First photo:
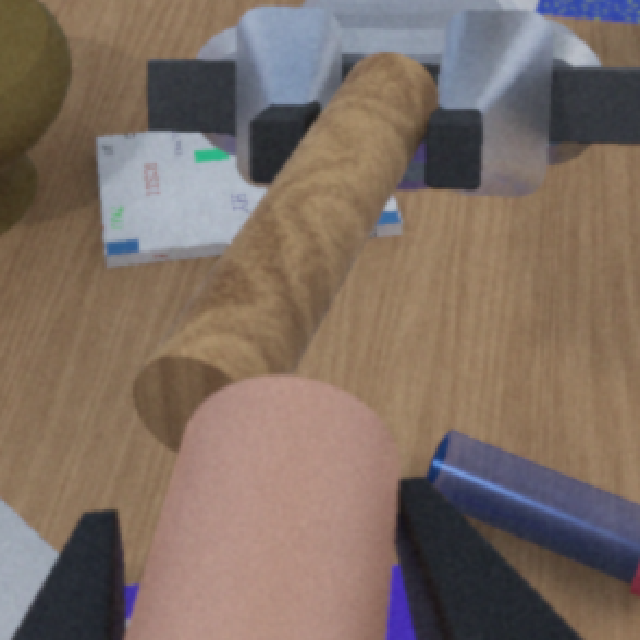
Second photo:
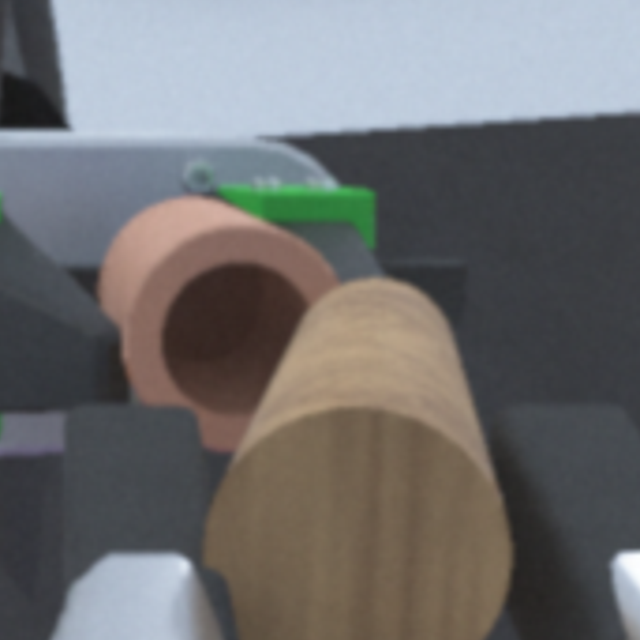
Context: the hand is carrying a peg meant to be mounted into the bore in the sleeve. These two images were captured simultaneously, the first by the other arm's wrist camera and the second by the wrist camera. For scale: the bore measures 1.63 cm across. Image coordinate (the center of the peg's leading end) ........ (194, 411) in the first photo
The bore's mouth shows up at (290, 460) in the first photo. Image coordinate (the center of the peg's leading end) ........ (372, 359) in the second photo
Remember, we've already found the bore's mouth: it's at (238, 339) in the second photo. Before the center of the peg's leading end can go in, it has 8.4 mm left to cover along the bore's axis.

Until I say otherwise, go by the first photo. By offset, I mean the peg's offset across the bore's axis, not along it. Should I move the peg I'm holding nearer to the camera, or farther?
I should move it nearer.
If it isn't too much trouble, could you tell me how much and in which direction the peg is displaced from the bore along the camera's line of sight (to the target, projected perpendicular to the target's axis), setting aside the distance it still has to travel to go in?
3.6 mm away from the camera
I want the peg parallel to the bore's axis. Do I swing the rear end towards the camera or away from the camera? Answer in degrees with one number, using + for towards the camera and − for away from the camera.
-4
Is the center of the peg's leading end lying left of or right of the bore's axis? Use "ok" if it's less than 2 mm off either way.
left
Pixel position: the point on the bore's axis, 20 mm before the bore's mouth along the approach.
(310, 351)
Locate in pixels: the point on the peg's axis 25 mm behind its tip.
(269, 292)
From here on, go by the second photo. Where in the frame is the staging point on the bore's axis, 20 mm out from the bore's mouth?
(266, 369)
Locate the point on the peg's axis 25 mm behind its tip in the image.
(369, 395)
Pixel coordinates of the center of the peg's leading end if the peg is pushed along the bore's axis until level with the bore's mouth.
(355, 347)
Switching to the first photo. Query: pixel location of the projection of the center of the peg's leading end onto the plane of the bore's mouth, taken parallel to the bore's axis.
(180, 459)
